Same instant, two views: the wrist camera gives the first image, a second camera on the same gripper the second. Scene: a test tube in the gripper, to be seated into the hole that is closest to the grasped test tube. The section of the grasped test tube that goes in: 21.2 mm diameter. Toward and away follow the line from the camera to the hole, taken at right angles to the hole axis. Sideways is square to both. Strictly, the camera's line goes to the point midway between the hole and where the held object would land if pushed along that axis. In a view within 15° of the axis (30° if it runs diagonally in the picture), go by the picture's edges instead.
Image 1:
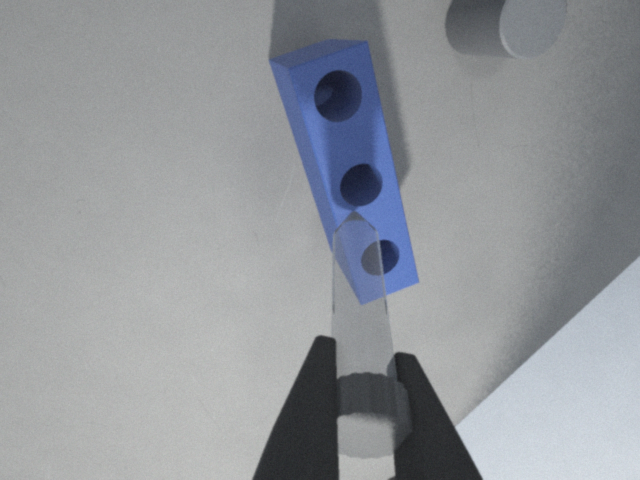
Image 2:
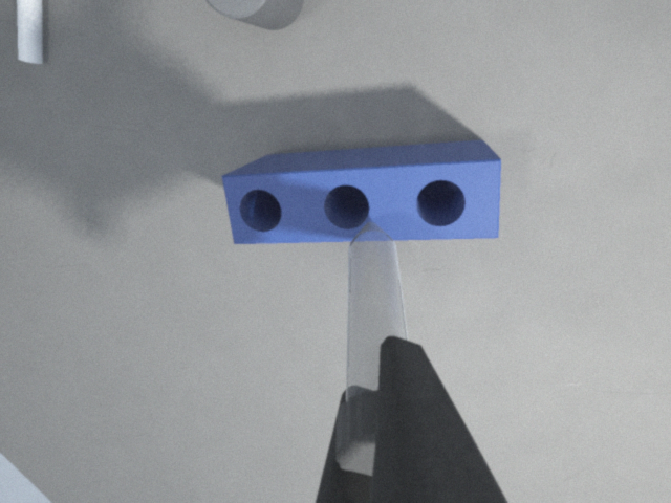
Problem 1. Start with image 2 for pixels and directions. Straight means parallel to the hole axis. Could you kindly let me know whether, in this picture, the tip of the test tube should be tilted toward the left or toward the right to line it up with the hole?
The tip should be tilted toward the right.
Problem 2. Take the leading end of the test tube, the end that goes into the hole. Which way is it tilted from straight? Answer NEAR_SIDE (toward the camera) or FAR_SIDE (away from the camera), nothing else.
NEAR_SIDE
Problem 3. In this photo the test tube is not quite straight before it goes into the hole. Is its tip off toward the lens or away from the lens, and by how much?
Toward the lens, 12°
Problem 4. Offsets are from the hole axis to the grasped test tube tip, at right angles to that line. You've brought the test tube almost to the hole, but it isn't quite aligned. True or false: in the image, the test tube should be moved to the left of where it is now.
True
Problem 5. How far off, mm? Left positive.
-14.5 mm
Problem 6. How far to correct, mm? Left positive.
14.5 mm
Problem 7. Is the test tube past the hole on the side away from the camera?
Yes
